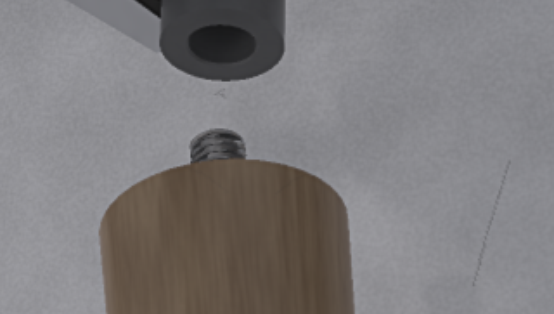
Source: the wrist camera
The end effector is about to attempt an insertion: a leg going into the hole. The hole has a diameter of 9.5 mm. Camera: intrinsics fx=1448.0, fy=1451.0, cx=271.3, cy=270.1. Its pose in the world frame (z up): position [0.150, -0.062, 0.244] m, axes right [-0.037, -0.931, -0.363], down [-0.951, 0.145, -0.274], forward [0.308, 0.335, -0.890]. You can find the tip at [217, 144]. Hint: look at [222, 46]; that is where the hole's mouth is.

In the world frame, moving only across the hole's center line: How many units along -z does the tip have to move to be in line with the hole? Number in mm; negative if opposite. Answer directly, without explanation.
-7
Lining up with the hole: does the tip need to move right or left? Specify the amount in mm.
0 mm
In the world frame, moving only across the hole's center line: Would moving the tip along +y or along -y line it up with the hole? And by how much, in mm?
3 mm -y
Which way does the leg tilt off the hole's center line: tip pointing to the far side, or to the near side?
far side
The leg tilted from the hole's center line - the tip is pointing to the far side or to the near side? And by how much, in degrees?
5° to the far side
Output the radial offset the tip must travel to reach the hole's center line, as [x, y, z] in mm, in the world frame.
[1.0, -3.2, 6.7]
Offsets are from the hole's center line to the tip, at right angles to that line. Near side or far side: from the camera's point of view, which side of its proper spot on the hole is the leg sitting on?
Far side
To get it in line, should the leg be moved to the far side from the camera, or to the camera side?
To the camera side, 8 mm.
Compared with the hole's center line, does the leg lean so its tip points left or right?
left
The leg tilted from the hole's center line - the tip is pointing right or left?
left
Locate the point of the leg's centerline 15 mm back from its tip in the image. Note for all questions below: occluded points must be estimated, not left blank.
[224, 234]
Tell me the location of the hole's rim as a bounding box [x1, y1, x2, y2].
[188, 26, 256, 65]
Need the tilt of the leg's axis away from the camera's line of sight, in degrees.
54
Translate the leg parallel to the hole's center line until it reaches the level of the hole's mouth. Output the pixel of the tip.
[220, 76]
